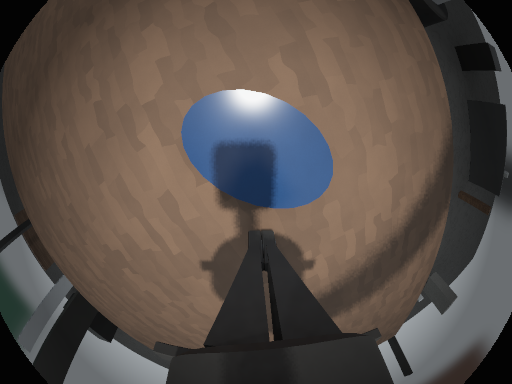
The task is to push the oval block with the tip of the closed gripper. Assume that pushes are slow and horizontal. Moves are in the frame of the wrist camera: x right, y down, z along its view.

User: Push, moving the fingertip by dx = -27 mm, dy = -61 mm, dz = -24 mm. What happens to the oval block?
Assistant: It slides, and turns clockwise by about 25° (seen from above).
